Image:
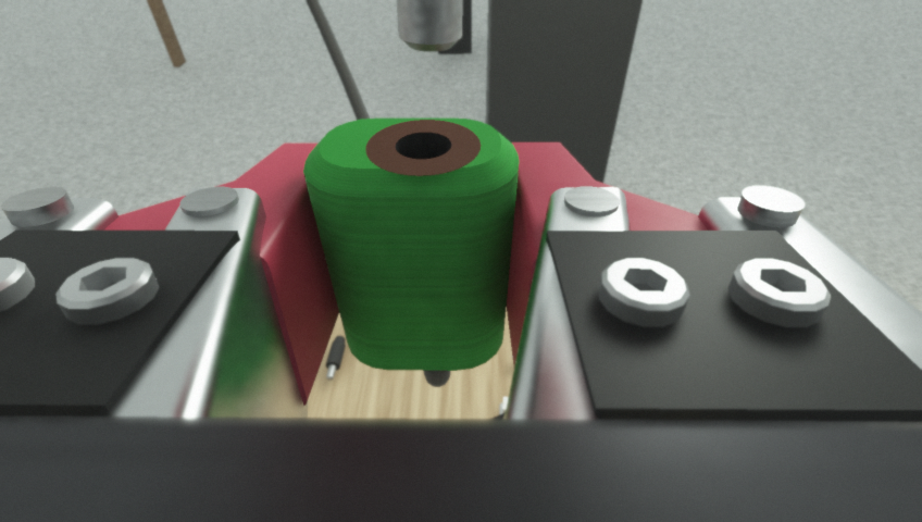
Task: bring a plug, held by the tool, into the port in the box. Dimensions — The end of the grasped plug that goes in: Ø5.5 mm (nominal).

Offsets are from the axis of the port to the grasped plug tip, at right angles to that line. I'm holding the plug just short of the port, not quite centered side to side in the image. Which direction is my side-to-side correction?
Leftward.
